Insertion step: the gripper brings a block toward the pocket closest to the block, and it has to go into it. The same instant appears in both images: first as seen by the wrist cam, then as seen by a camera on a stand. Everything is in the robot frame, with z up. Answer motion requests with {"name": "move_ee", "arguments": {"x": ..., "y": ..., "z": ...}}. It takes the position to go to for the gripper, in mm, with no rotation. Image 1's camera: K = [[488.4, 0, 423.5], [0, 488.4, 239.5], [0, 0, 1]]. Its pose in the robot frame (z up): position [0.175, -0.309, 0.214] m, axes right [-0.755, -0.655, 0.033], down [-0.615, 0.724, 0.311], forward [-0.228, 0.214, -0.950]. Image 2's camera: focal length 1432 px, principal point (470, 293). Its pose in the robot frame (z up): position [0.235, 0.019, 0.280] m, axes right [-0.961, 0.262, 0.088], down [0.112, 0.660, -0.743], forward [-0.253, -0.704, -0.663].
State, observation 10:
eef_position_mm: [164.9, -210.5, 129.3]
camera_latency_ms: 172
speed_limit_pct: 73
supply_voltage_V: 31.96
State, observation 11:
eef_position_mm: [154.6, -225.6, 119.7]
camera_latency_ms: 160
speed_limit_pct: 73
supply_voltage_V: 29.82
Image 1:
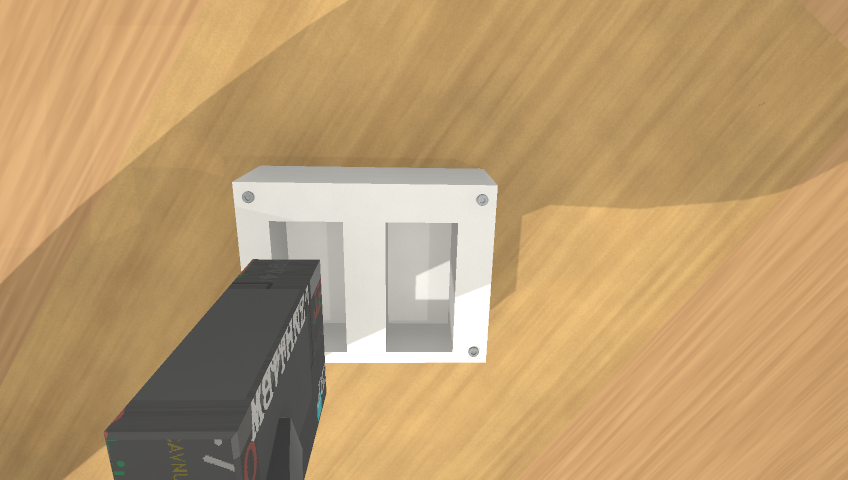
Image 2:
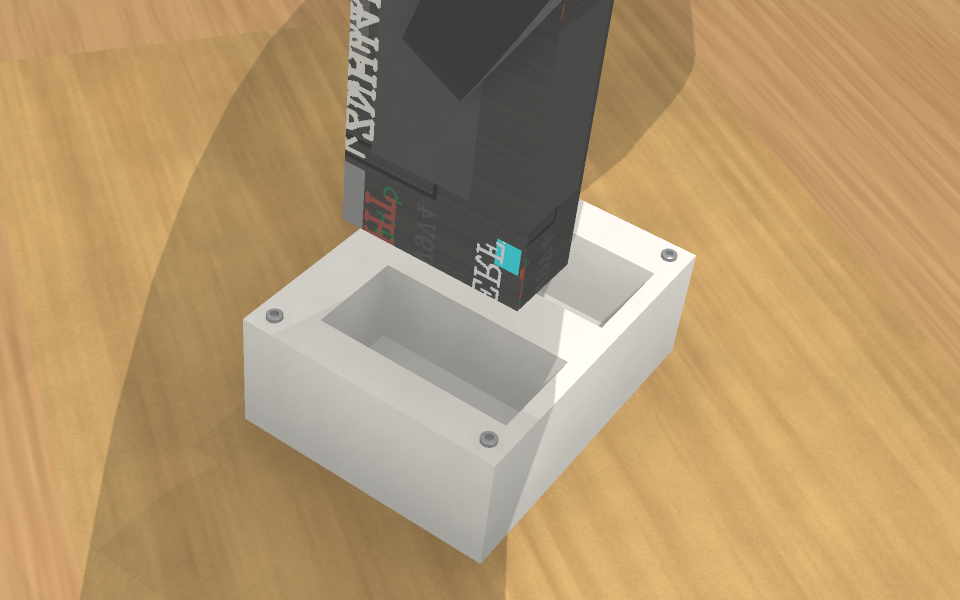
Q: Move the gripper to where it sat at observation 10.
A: {"name": "move_ee", "arguments": {"x": 164.9, "y": -210.5, "z": 129.3}}
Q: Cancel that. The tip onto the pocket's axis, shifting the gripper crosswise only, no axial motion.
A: {"name": "move_ee", "arguments": {"x": 154.6, "y": -225.6, "z": 119.7}}
